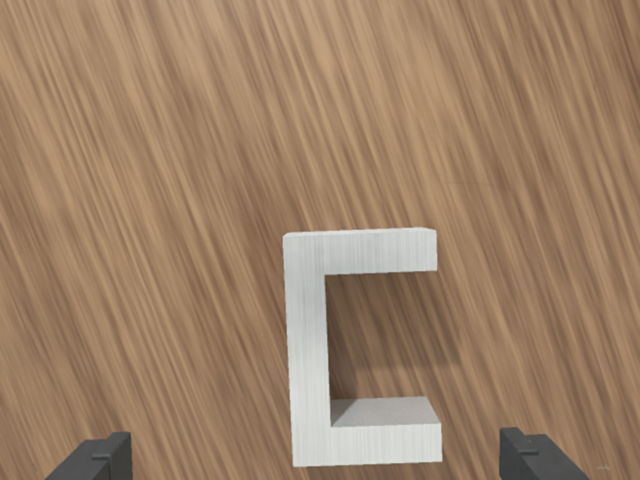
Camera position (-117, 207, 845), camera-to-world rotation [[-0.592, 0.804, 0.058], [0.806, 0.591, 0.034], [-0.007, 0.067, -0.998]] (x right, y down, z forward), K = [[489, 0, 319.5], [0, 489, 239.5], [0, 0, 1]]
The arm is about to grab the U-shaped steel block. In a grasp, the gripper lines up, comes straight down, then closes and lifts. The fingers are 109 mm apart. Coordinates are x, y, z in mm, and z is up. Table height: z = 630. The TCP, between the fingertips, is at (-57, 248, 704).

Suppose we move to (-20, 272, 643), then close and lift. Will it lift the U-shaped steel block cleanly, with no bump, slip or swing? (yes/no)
no

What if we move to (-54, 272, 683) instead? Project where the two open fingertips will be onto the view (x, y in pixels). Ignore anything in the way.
(209, 470) and (528, 467)
